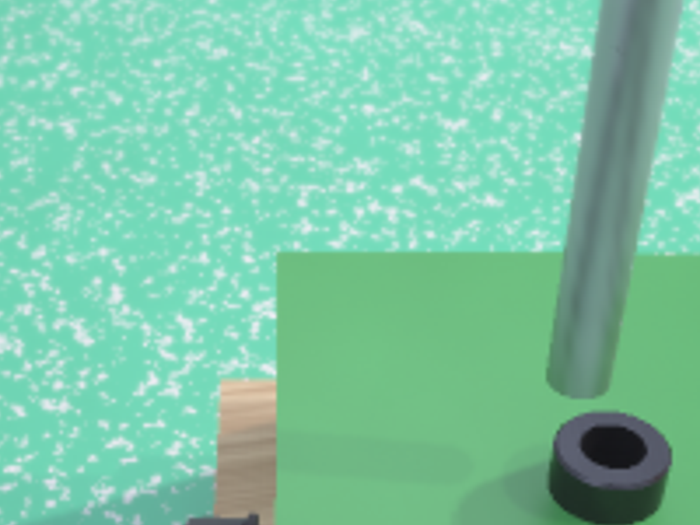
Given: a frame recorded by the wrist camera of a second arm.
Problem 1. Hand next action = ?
Shift the held pipe 4.7 mm right. Then slide it straight in.
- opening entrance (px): x=613, y=446
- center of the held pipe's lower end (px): x=578, y=378
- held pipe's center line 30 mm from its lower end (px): x=626, y=91
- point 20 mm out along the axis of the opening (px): x=646, y=281
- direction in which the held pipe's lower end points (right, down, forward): [-0.06, 0.71, 0.70]
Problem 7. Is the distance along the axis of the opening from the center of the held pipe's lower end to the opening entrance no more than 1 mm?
no
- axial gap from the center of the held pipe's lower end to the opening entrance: 7.4 mm
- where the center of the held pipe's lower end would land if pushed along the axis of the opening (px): x=568, y=436
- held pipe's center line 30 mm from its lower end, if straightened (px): x=626, y=91
